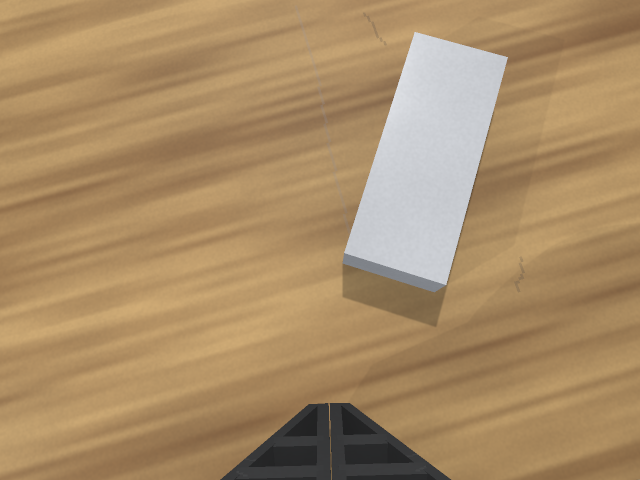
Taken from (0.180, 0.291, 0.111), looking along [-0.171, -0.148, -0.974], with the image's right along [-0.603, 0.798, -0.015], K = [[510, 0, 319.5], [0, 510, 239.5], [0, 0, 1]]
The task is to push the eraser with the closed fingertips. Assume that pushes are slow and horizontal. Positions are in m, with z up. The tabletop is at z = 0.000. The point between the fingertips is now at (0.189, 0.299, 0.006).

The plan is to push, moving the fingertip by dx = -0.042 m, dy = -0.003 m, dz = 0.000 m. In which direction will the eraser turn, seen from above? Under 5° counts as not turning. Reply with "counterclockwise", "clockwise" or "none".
counterclockwise

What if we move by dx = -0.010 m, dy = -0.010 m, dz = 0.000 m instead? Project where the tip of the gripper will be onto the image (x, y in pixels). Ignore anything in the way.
(321, 344)

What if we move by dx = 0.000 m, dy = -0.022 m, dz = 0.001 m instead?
(241, 349)

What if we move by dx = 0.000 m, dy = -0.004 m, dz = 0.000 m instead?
(312, 405)
